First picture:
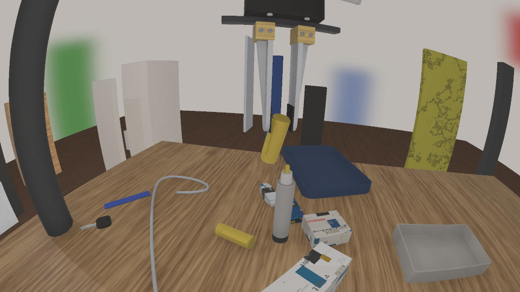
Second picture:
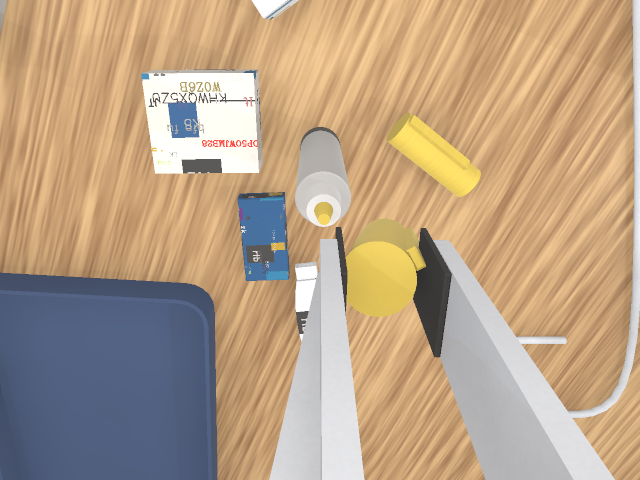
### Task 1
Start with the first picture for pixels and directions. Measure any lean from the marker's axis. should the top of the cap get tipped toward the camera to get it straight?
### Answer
no
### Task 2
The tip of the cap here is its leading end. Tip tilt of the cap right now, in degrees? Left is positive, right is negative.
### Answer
+13°
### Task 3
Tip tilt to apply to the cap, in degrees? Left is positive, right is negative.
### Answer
-13°
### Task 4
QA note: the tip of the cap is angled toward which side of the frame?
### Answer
Left
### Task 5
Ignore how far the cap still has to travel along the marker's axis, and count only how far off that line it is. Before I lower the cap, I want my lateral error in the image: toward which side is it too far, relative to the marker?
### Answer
The left.
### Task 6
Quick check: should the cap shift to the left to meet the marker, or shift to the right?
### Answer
It should shift to the right.
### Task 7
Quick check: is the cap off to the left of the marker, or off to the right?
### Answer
It's off to the left.
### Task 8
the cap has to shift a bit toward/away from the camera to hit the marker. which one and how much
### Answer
toward, 1.7 mm
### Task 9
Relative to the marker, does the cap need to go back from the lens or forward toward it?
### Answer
Forward toward the lens, 1.7 mm.
